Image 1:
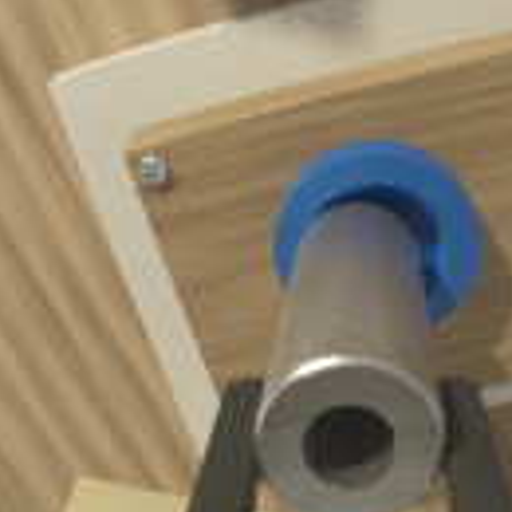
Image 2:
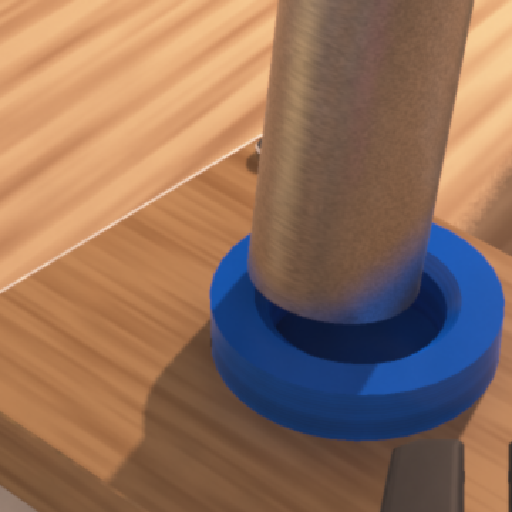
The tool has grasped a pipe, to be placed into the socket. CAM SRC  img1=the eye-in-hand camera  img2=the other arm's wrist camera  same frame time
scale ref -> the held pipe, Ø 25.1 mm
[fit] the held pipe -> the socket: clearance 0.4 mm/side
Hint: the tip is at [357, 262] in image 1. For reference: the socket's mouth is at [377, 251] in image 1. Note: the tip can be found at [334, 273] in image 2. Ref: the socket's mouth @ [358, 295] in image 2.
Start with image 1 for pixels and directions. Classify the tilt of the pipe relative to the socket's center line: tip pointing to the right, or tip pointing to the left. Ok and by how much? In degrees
Right, 0.8°

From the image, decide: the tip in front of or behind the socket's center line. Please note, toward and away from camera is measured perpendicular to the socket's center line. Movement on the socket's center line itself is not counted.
Behind

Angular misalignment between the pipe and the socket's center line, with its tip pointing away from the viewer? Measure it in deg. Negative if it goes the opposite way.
+8.1

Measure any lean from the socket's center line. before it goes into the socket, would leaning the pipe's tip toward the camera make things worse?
no

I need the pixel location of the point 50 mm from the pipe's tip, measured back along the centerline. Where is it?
[353, 361]

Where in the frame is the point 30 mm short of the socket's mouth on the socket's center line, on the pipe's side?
[381, 323]

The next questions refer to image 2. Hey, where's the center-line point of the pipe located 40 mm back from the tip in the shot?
[373, 20]

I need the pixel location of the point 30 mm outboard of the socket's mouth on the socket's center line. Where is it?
[365, 120]

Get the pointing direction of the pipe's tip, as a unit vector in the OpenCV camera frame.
[-0.18, 0.78, 0.60]

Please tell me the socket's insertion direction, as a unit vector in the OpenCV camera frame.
[-0.08, 0.73, 0.68]

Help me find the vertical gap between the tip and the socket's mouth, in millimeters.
2 mm

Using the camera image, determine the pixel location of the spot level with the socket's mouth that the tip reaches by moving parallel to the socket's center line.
[333, 284]

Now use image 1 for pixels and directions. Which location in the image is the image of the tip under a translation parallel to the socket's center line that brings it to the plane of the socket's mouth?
[357, 258]
